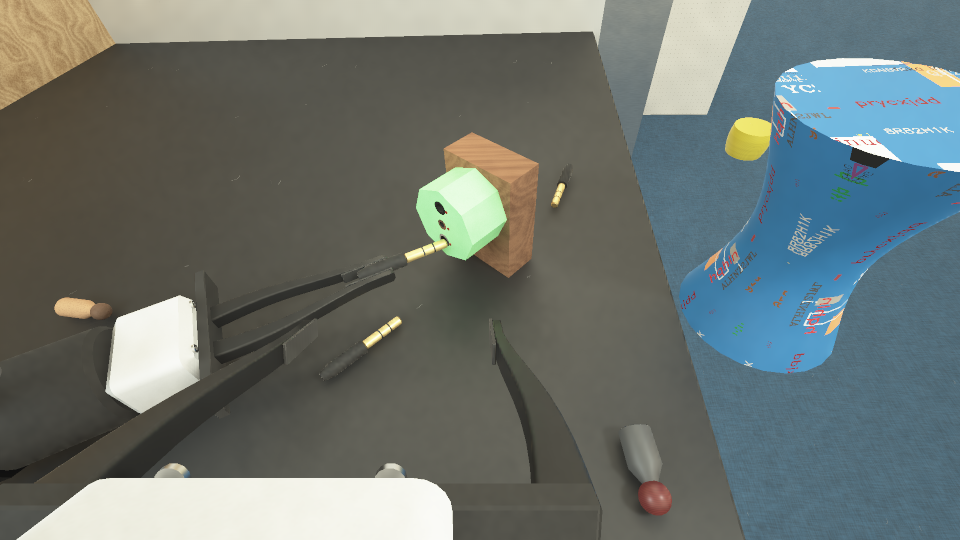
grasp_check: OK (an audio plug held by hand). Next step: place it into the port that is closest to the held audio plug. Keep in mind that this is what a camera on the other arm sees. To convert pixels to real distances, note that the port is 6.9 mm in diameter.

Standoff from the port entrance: 0.001 m
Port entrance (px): (444,240)
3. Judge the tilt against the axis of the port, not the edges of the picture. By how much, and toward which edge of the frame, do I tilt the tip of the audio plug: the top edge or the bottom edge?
13.7° toward the top edge
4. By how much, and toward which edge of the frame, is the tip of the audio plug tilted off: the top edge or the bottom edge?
13.7° toward the bottom edge
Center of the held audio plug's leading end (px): (446,242)
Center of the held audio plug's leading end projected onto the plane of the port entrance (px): (447,242)
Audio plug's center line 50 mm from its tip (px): (376,270)
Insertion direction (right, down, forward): [0.70, -0.55, 0.45]
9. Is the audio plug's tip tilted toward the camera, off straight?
Yes.
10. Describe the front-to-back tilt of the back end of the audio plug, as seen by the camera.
Leaning away from the camera
